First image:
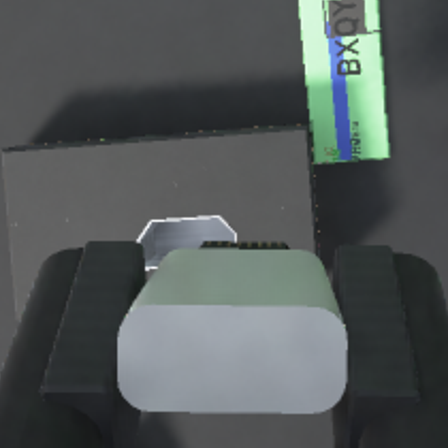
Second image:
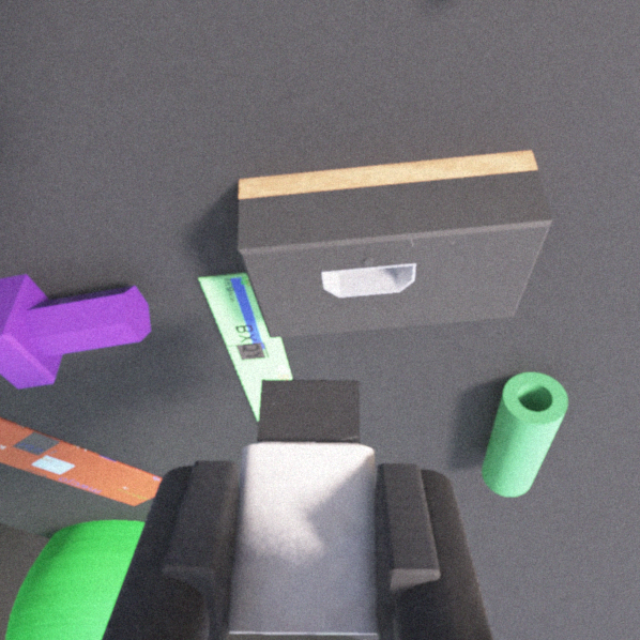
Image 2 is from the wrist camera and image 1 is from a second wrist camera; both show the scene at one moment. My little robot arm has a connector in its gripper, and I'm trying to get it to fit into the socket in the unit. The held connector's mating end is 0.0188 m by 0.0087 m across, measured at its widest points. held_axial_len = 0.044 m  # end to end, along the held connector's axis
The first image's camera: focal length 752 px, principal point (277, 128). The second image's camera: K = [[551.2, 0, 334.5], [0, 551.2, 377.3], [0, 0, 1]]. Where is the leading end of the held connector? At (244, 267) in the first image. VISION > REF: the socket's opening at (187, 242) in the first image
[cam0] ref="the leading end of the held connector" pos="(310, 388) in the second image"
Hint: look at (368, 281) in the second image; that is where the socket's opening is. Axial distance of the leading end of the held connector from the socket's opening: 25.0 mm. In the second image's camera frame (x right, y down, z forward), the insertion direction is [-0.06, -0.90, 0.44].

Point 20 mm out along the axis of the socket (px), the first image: (167, 263)

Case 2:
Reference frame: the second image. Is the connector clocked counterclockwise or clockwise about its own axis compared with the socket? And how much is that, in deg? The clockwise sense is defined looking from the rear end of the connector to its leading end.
Clockwise, 5 deg

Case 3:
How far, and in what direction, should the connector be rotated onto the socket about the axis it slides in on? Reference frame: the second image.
5 degrees counterclockwise
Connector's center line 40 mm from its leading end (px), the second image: (304, 604)
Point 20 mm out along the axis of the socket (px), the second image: (377, 362)

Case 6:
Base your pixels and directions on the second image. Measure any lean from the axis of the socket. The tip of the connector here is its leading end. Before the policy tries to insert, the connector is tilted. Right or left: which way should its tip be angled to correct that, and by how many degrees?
Left, 4 degrees

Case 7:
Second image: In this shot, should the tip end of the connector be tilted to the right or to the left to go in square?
It should be tilted to the left.
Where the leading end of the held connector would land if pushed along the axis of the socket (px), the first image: (256, 240)

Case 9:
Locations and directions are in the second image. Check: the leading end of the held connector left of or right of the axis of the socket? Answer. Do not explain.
Left
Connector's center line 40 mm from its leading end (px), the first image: (234, 345)
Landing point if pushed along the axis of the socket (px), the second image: (306, 286)

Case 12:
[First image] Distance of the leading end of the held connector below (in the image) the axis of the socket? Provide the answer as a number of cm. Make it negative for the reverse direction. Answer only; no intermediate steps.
-0.06

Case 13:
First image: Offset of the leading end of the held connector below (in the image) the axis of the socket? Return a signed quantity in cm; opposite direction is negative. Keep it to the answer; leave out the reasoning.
-0.06
